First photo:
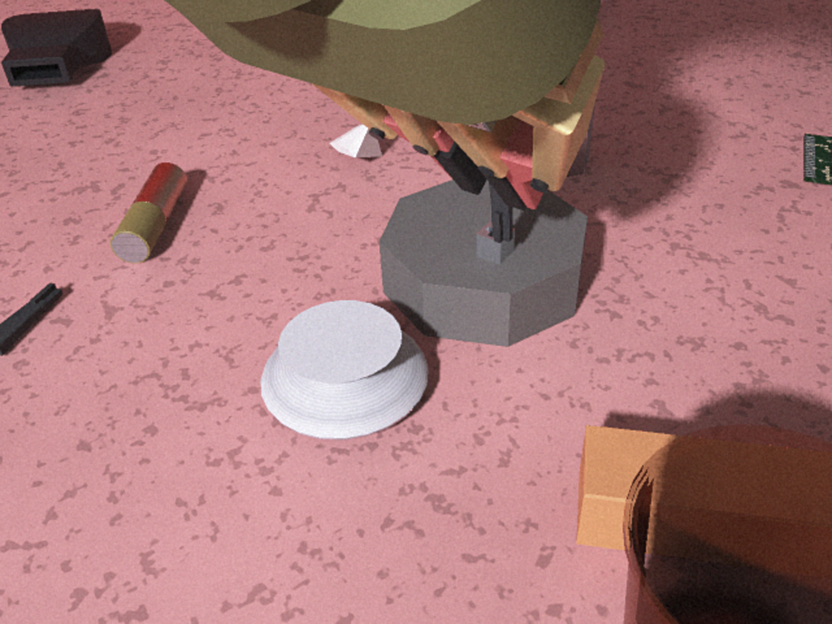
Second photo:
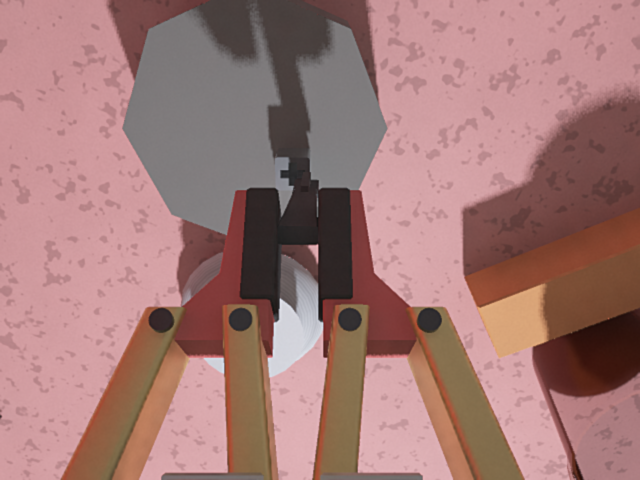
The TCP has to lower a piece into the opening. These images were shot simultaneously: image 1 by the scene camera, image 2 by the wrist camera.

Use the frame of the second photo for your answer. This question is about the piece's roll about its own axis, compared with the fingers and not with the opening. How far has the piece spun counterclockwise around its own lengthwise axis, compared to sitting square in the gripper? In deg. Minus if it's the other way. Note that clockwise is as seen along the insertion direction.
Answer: 0

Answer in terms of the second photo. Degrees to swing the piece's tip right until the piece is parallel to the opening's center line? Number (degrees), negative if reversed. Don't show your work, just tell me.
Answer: -2

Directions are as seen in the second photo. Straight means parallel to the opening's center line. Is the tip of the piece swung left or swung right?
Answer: It's swung right.

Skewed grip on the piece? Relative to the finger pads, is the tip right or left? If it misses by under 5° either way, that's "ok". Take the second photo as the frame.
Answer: ok

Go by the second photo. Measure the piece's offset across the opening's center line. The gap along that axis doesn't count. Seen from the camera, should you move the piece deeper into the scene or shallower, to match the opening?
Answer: Shallower

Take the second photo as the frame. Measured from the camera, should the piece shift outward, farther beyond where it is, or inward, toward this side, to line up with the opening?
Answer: Inward
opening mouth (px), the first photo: (495, 231)
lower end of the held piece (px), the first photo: (502, 237)
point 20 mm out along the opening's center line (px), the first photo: (497, 174)
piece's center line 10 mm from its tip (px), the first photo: (502, 209)
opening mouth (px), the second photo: (292, 174)
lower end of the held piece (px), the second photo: (307, 182)
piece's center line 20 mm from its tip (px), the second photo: (301, 213)
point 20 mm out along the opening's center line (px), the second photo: (288, 203)
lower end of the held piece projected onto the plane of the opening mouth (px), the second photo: (307, 182)
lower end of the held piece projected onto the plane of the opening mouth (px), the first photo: (502, 238)

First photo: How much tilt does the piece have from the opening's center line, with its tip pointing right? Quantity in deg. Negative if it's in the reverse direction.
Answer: 2

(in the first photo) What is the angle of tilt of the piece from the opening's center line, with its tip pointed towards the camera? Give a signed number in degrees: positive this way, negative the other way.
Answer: 1
